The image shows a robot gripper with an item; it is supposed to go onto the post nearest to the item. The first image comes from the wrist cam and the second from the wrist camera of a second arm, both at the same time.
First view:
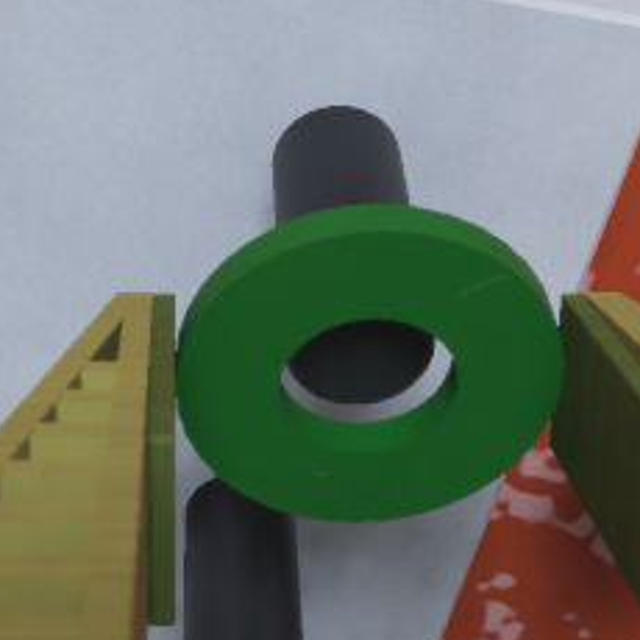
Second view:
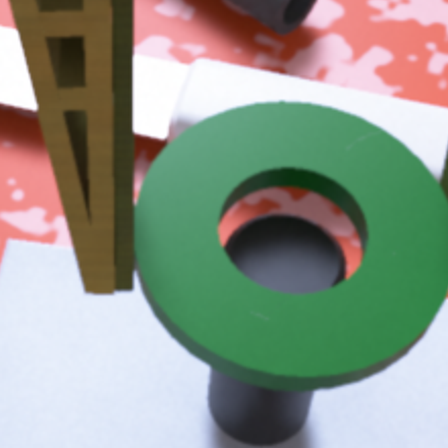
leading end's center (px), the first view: (364, 358)
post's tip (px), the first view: (360, 351)
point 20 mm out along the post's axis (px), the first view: (375, 469)
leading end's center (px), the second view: (288, 247)
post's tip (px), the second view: (284, 258)
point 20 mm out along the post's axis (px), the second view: (302, 163)
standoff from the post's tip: 1.9 mm
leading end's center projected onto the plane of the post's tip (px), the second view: (286, 255)
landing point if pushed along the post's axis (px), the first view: (363, 348)

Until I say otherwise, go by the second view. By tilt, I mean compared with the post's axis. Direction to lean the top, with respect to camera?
Away from the camera.

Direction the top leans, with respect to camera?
Toward the camera.

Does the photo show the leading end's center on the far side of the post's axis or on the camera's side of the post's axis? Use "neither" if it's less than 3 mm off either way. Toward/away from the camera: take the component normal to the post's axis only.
neither

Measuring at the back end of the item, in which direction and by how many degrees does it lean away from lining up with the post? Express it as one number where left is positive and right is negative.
-2°

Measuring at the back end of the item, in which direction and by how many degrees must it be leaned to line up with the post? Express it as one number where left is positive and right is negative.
+2°
